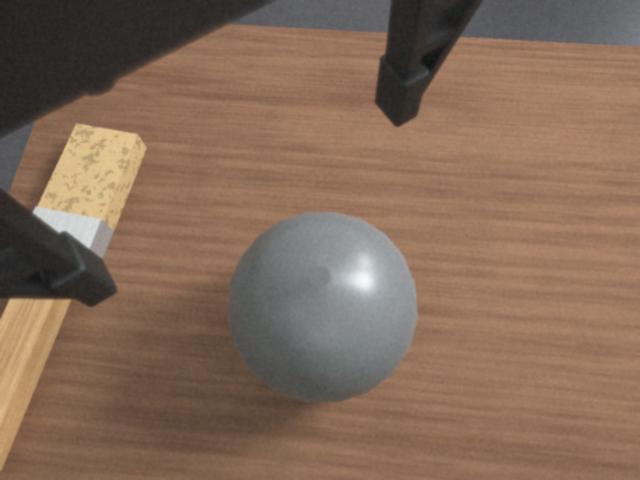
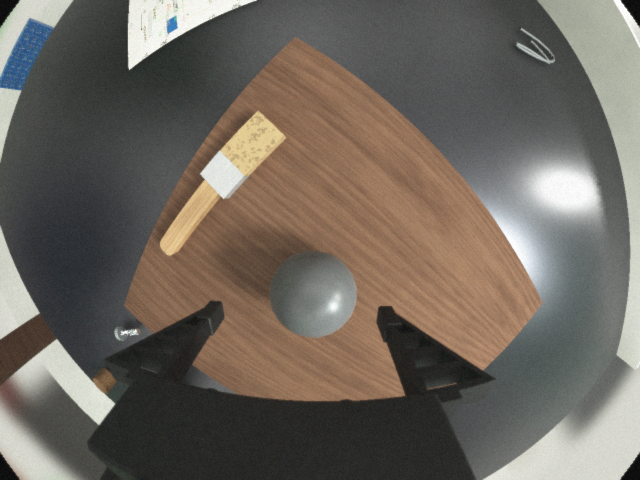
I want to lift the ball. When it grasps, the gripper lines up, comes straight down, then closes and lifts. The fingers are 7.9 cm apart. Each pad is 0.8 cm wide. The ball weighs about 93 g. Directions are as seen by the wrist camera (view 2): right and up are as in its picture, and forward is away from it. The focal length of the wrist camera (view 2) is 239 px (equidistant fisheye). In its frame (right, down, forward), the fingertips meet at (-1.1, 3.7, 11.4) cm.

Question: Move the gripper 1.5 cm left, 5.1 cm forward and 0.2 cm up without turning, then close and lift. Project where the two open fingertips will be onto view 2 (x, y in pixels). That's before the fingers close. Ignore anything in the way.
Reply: (230, 287) and (339, 291)

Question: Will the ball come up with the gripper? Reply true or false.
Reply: false

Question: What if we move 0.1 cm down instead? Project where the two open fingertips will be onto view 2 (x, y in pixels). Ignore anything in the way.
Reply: (223, 311) and (376, 316)

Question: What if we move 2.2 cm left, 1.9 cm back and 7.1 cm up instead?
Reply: (169, 167) and (336, 159)
